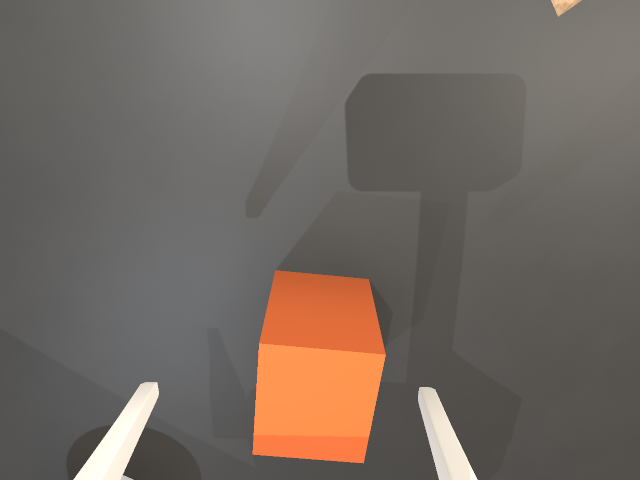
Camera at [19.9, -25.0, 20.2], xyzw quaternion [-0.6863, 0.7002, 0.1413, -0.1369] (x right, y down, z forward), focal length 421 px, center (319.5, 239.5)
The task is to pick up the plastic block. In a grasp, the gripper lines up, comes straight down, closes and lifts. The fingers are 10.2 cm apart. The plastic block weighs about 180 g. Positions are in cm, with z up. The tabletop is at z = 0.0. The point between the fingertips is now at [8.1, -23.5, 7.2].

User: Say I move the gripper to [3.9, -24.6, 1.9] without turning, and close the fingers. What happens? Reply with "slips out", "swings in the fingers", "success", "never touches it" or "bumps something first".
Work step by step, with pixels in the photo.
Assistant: Open fingertips: [226, 377] and [412, 381]
Their height above the table: 1.9 cm
Way in: clear.
The fingers overlap it by 4.5 cm from their tips.
Width at the pads: 5.0 cm
Once gripped, the pads press on it head-on.
Weight: about 180 g
Center of mass: [315, 358], 2.5 cm horizontally from the middle of where it's gripped
The pads can hold that.
Answer: success

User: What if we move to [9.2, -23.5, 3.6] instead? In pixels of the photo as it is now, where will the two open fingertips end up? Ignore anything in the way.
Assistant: [182, 313] and [403, 317]

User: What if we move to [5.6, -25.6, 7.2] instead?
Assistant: [218, 434] and [464, 439]

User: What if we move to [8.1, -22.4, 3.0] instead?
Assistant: [167, 326] and [378, 330]

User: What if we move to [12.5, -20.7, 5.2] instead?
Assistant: [86, 265] and [344, 270]
